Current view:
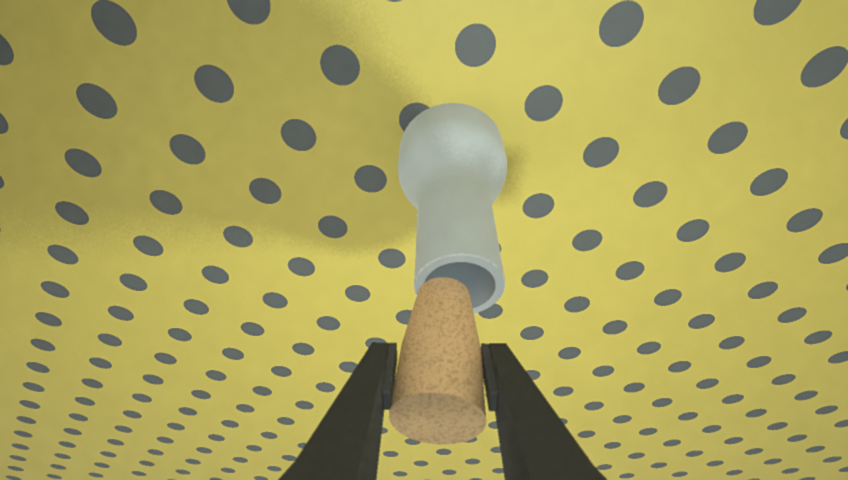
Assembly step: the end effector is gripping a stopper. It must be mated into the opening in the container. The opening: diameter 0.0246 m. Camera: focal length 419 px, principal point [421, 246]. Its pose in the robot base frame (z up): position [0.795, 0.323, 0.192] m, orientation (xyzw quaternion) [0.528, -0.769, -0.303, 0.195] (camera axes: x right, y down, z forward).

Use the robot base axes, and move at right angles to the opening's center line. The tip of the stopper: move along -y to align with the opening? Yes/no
Yes
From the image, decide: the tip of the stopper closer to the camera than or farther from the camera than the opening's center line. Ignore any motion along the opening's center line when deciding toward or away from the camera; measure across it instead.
Farther
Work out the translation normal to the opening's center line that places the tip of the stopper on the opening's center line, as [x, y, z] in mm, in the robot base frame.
[0.1, -5.8, 0.0]
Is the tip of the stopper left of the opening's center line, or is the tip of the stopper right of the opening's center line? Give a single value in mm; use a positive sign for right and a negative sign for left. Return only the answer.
-5.5
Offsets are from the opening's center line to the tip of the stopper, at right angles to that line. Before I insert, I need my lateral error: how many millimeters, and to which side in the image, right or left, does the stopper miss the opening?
5.5 mm, left
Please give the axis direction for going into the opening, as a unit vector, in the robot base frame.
[0.00, 0.00, -1.00]
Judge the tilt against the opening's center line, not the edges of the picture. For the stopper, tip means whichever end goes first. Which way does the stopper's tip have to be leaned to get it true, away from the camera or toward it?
Toward
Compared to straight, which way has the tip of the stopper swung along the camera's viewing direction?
Away from the camera
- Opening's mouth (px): [459, 287]
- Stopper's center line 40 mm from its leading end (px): [437, 403]
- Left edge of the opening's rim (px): [423, 288]
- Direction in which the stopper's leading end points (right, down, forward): [0.08, -0.62, 0.78]
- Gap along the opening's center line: 2.2 mm
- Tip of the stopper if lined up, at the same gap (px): [459, 292]
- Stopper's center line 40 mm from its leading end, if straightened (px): [446, 409]
